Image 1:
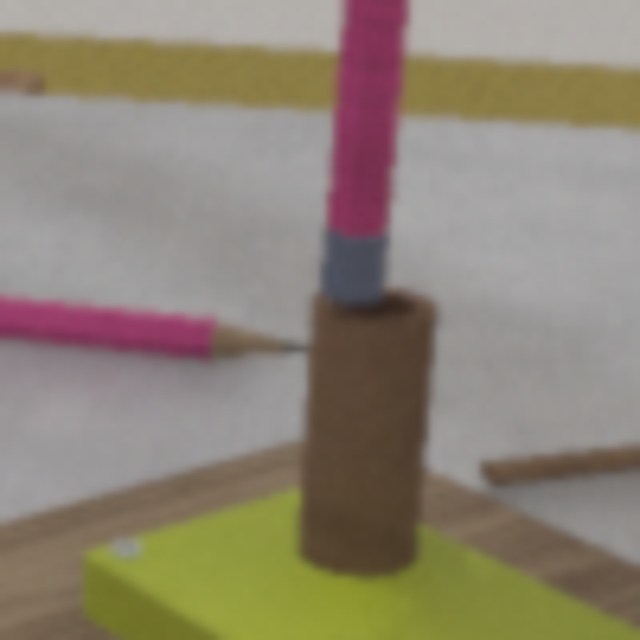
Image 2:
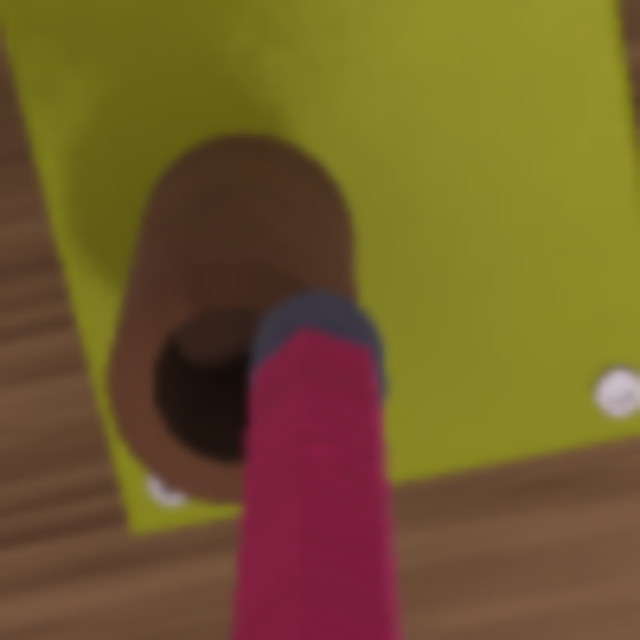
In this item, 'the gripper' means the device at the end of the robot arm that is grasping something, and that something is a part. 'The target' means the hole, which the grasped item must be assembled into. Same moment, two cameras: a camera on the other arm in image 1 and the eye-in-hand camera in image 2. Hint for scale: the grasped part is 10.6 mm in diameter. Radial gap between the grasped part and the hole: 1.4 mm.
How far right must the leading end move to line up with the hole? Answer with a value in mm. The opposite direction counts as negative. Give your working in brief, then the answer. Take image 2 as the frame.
Leading end at (318, 353), hole at (233, 386)
Gap along the axis ≈ 3.5 mm
Pushed straight in, it lands at (318, 340)
Its miss has a component of 82.2 px right
Scale that way ≈ 12.16 px/mm
Offset = 82.2 / 12.16 = 6.8 mm
So: -6.8

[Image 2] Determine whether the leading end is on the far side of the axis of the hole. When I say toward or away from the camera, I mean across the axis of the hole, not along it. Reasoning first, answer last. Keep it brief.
Image 2: leading end at (318, 353), hole at (233, 386)
Image 1: leading end at (351, 295), hole at (374, 304)
Let g be the gap along the axis, d the offset away from image 2's camera, and s the offset to the right in image 2
s ≈ 6.8 mm
In image 2 it looks -3.3 mm out along the axis: 0.31 g + 0.95 d - 0.05 s = -3.3
In image 1 it looks 1.2 mm out along the axis: 0.95 g + 0.27 d - 0.15 s = 1.2
Solving: g = 3.6 mm, d = -4.3 mm
So: No

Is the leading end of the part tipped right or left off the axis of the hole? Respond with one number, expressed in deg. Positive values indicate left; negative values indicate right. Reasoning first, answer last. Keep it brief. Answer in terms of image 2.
Leading end at (318, 353)
50 mm back along its center line: (318, 561)
If it were straight, that would be at (317, 588)
The difference has a component of 0.5 px left
At about 15.71 px/mm, that's 0.5 / 15.71 = 0.0 mm
Its tail end leans asin(0.0 / 50) = 0° that way
So: 0

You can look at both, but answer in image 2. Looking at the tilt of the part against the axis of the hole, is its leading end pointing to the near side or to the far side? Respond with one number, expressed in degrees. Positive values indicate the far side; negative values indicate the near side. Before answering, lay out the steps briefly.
Leading end at (318, 353)
50 mm back along its center line: (318, 561)
If it were straight, that would be at (317, 588)
The difference has a component of 26.8 px to the near side
At about 14.69 px/mm, that's 26.8 / 14.69 = 1.8 mm
Its tail end leans asin(1.8 / 50) = 2° that way, so its leading end points to the far side
So: 2
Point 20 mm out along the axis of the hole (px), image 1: (382, 187)
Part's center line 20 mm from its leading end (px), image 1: (361, 176)
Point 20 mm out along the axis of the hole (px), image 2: (225, 468)
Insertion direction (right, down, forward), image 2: [0.00, -0.48, 0.87]
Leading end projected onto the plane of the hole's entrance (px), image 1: (350, 316)

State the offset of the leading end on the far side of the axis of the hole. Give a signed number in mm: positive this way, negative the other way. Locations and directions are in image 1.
-7.0

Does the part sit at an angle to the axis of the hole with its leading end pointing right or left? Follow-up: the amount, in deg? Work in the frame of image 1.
1° left
